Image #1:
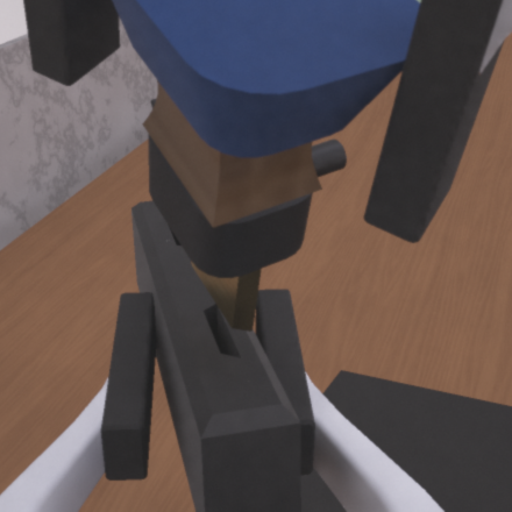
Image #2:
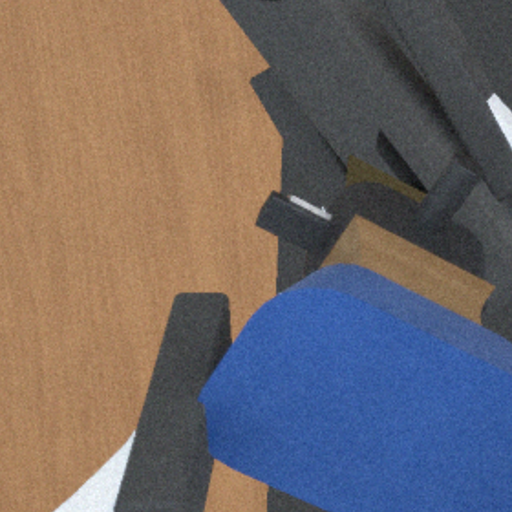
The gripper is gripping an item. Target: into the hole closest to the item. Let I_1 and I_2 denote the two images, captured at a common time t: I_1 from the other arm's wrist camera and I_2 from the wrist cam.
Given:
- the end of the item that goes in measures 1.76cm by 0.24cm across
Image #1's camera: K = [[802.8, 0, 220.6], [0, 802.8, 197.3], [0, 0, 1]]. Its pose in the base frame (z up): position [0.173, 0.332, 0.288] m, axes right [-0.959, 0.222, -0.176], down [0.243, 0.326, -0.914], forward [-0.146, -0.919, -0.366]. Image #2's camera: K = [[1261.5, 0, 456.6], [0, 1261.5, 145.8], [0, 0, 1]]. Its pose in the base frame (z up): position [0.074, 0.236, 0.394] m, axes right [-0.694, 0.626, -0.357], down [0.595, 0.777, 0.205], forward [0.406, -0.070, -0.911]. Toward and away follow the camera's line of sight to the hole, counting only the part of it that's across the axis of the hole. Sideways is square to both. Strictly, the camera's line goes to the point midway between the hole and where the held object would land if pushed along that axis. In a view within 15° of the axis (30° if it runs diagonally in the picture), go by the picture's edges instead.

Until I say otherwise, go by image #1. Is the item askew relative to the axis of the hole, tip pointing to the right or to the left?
left
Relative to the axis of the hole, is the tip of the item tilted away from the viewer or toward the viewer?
away
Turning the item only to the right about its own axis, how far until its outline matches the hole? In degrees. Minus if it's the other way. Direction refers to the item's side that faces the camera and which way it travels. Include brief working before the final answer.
Across its tip, its midline runs from (211, 296) to (224, 291)
Matched to the hole, that would run from (210, 294) to (224, 292)
So it's rolled about 16° to the right
=> -16
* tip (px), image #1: (217, 293)
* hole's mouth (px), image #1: (219, 330)
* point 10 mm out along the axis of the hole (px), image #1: (217, 271)
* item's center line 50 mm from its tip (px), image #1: (241, 13)
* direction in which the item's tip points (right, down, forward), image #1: [-0.05, 0.70, 0.71]
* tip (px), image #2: (396, 186)
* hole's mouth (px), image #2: (409, 180)
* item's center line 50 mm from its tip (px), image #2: (394, 400)
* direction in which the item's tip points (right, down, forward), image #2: [-0.04, -0.45, 0.89]
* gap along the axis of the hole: 6.3 mm
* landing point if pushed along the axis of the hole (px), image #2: (409, 180)
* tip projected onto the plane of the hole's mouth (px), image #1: (219, 330)
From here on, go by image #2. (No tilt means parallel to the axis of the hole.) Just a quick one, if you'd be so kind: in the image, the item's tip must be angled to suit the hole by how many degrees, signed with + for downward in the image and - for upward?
+26°
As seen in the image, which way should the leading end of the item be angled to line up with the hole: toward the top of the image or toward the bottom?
bottom
